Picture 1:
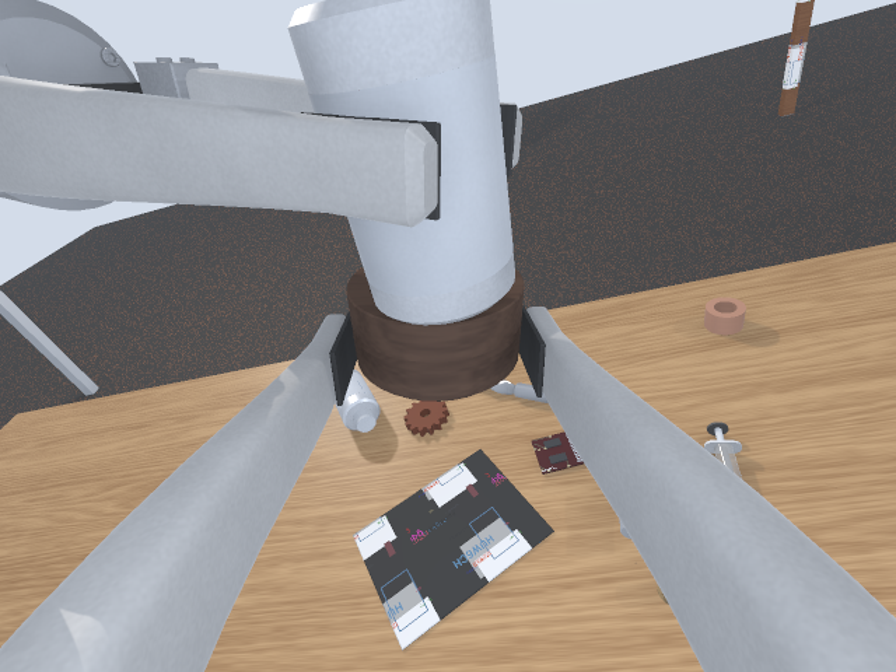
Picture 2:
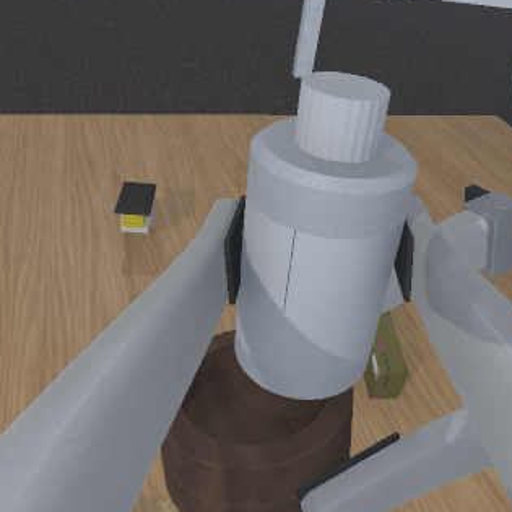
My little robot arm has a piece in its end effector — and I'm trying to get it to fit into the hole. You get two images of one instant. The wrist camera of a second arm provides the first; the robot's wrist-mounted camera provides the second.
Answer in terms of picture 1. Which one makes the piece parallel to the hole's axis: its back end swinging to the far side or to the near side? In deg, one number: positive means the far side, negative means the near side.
3
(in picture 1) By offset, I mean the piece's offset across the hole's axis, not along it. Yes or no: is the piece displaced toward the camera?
Yes
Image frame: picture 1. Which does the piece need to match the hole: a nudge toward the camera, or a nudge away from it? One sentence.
It needs a nudge away from the camera.
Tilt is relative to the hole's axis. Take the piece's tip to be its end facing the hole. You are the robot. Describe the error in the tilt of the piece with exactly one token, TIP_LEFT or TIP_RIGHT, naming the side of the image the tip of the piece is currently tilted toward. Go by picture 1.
TIP_RIGHT
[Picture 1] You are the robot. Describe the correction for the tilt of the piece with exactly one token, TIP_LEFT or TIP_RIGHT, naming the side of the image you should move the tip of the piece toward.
TIP_LEFT
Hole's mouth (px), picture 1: (435, 279)
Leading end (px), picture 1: (444, 288)
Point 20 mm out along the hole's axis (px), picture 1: (432, 205)
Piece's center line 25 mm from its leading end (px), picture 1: (423, 184)
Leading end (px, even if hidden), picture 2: (301, 350)
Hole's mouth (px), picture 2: (256, 384)
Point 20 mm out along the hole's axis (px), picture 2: (253, 316)
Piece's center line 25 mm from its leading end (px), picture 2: (314, 271)
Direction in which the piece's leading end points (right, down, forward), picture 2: [-0.15, 0.85, 0.50]
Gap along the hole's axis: 3.9 mm
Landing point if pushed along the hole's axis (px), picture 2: (301, 362)
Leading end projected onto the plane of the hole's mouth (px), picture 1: (445, 302)
